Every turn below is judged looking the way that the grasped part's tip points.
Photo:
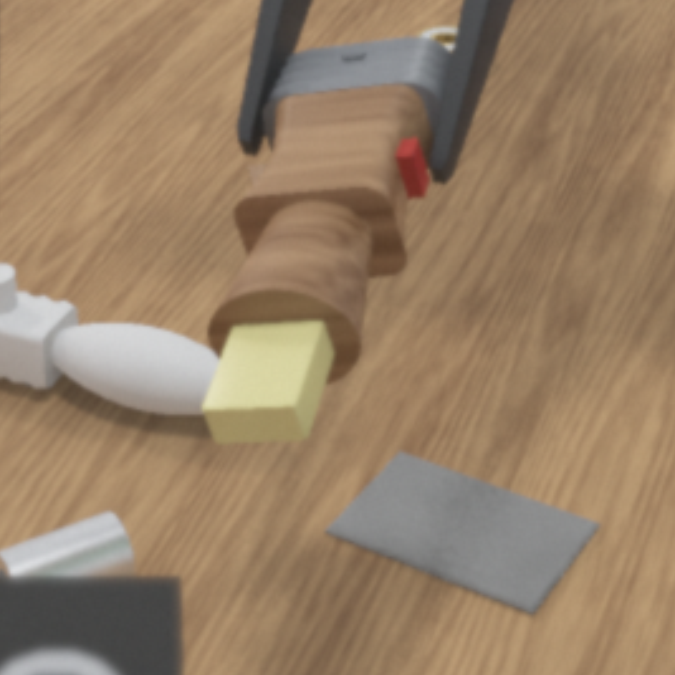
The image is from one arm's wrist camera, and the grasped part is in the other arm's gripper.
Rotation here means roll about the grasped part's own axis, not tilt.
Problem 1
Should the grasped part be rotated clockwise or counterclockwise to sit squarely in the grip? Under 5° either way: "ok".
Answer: counterclockwise
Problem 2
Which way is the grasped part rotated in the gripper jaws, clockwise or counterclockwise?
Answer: clockwise
